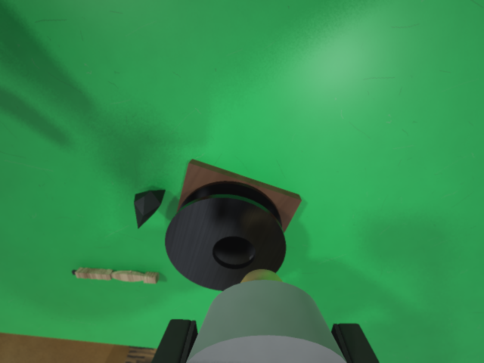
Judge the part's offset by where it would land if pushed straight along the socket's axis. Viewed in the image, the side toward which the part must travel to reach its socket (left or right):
Left

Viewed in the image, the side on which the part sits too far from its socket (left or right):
Right
